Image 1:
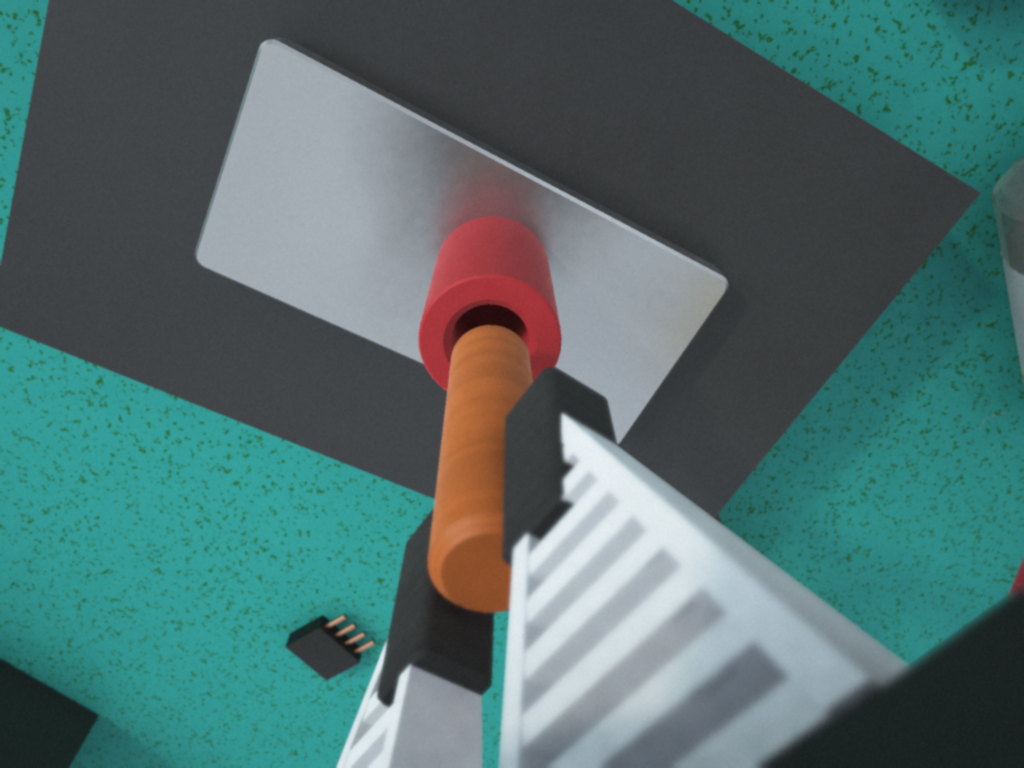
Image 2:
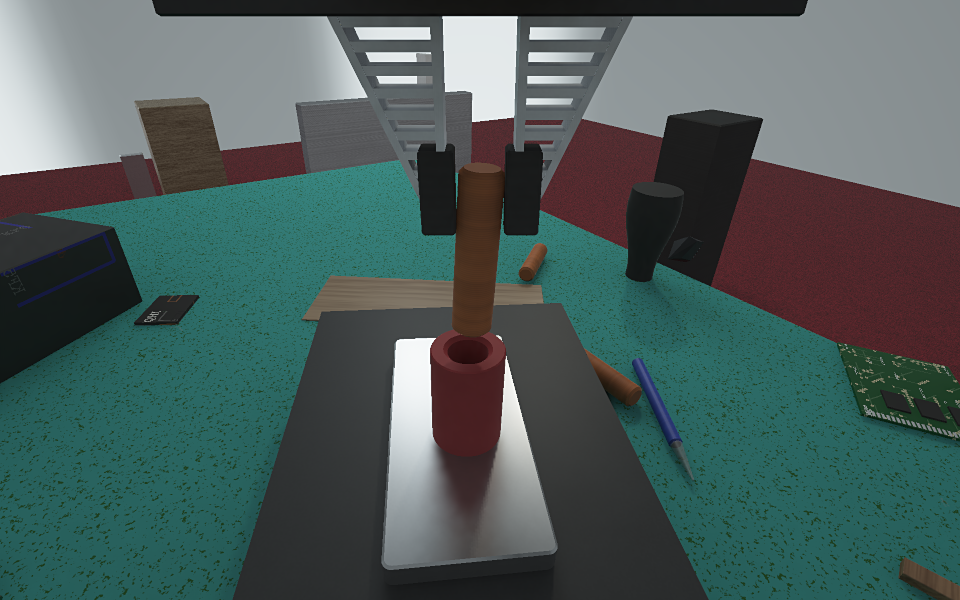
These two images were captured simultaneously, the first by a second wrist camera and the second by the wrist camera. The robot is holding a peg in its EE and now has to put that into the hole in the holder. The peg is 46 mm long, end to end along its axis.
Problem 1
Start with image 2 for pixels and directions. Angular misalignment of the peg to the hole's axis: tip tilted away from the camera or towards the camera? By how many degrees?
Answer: 0.2° towards
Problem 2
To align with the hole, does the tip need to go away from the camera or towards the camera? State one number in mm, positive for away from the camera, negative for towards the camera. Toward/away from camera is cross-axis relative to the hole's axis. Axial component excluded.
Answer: -0.3
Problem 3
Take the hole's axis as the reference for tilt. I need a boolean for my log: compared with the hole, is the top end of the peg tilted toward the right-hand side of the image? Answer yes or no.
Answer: yes
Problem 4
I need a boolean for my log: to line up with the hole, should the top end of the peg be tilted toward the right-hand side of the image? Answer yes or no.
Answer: no
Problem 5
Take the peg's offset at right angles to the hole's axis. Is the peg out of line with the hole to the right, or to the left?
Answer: right
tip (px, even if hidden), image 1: (490, 358)
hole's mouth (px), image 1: (490, 343)
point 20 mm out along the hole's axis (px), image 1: (487, 408)
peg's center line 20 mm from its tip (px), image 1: (490, 425)
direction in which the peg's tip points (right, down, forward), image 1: [-0.03, -0.44, 0.90]
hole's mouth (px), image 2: (468, 348)
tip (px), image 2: (471, 328)
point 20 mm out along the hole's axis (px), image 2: (469, 289)
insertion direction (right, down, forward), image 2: [-0.03, 0.86, 0.51]
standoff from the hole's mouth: 6.9 mm
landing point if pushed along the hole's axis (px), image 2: (470, 347)
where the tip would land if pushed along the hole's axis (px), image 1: (491, 338)
